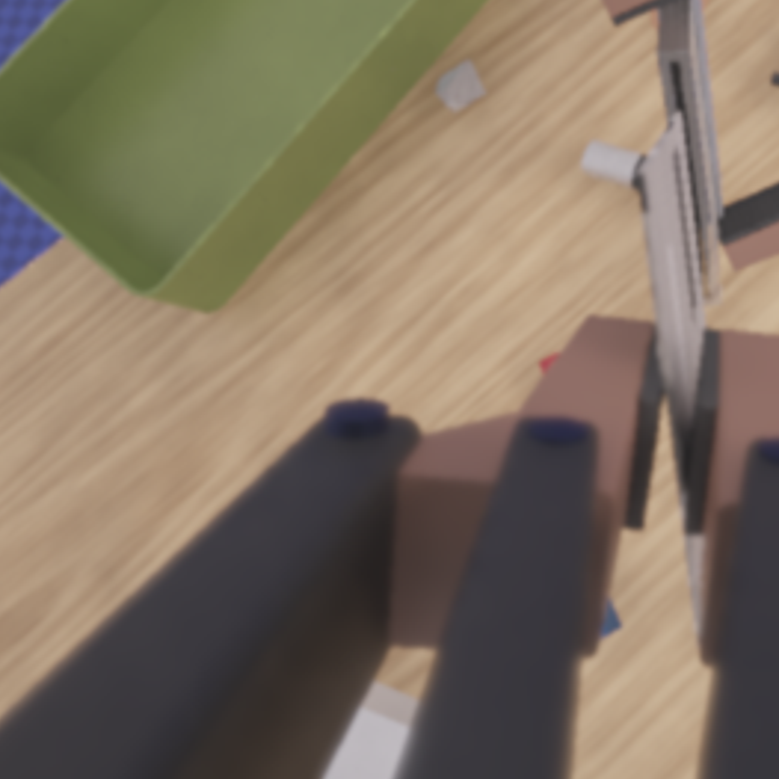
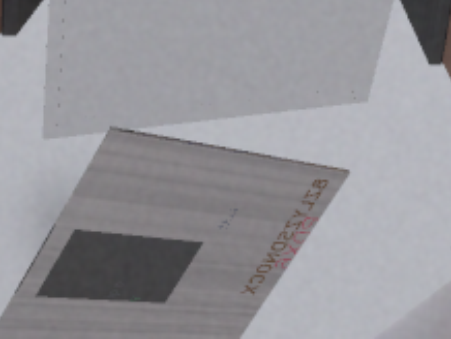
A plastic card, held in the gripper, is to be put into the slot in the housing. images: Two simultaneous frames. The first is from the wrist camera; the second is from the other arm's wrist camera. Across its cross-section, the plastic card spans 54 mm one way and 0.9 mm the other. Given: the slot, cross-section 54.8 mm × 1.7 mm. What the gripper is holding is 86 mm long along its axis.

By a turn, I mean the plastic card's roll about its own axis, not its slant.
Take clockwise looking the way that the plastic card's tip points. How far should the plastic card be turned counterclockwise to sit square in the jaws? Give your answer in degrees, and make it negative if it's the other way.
-13
